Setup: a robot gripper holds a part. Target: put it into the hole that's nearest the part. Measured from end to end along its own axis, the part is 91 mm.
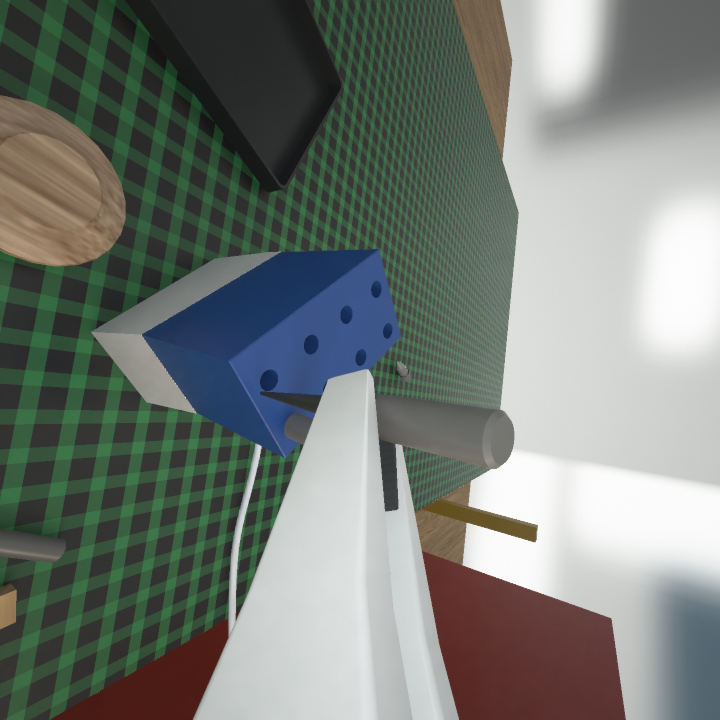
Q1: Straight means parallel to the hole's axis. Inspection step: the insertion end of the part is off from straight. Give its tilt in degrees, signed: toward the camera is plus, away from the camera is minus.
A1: -11°
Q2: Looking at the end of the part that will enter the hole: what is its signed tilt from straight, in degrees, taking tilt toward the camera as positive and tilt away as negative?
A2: -11°
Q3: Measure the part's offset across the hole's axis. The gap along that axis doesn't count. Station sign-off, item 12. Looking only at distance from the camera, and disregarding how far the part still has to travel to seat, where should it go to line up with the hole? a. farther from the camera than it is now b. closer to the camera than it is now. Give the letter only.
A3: a
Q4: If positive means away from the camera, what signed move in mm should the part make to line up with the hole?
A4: +3 mm
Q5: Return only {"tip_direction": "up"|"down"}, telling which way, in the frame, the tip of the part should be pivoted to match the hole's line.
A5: {"tip_direction": "up"}
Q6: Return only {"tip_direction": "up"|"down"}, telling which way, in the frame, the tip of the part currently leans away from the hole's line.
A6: {"tip_direction": "down"}
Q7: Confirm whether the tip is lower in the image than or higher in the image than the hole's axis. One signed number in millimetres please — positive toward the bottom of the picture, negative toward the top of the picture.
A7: +5
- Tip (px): (261, 393)
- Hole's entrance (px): (269, 380)
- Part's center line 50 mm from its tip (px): (352, 411)
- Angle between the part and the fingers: 58°
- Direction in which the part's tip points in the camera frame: [-0.67, -0.02, 0.74]
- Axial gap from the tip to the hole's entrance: 2 mm
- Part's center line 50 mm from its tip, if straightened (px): (370, 433)
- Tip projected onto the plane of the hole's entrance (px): (257, 391)
